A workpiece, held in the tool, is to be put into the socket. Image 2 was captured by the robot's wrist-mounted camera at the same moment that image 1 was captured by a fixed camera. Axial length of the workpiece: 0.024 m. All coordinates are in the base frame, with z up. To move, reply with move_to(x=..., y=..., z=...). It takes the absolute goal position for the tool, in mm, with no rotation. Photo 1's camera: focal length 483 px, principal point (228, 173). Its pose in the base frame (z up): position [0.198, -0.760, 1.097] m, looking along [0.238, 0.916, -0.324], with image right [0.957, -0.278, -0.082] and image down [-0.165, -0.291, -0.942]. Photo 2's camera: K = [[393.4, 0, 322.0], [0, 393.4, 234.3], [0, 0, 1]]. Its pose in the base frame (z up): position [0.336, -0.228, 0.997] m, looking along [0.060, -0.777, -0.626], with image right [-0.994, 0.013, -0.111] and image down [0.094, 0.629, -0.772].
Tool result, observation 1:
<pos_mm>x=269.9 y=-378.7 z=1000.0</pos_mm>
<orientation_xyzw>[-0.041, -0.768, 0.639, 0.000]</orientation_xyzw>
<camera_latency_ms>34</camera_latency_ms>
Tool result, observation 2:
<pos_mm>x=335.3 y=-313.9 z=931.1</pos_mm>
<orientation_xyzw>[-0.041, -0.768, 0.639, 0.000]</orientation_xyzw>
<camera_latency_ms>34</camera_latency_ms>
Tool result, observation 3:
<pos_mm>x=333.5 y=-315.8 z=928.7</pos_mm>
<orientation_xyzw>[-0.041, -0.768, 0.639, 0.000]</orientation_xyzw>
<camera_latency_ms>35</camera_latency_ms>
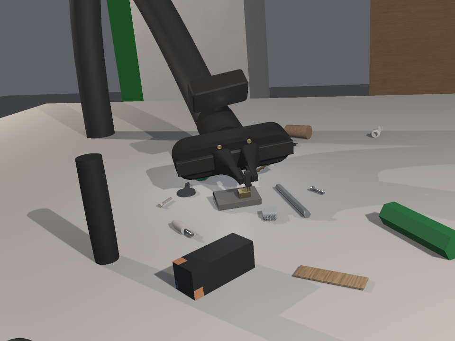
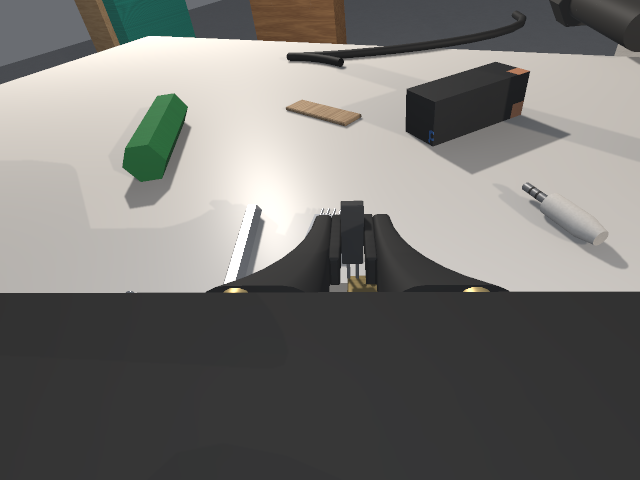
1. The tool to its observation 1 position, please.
move_to(x=269.9, y=-378.7, z=1000.0)
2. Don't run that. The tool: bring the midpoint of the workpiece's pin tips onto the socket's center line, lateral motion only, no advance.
move_to(x=329.2, y=-312.2, z=929.2)
